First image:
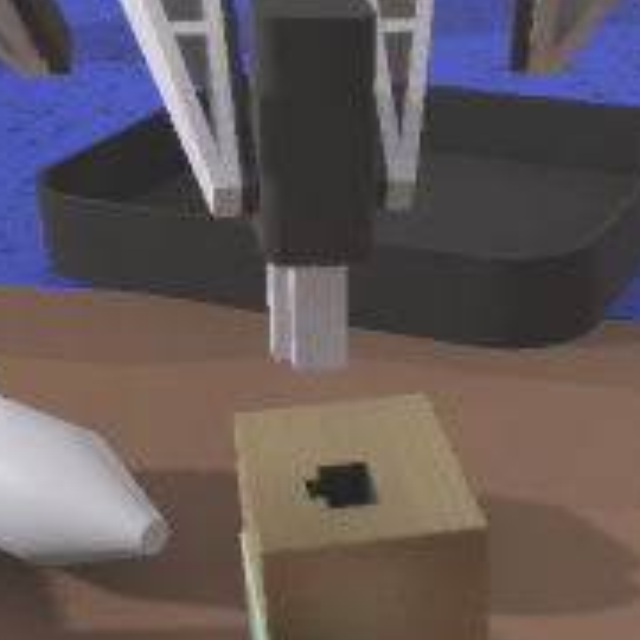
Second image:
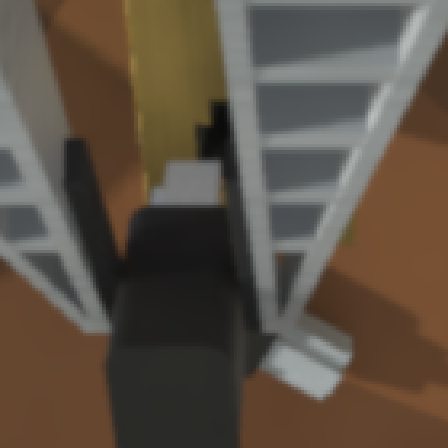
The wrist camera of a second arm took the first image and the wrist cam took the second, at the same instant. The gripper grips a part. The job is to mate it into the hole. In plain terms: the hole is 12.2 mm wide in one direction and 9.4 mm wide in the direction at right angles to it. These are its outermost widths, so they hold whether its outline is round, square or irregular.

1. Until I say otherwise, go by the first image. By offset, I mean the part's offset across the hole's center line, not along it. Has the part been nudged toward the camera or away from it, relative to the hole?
Away from it
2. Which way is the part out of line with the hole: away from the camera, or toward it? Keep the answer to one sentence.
It is out of line away from the camera.
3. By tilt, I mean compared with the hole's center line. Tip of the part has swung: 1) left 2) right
1
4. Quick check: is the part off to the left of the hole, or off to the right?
It's off to the left.
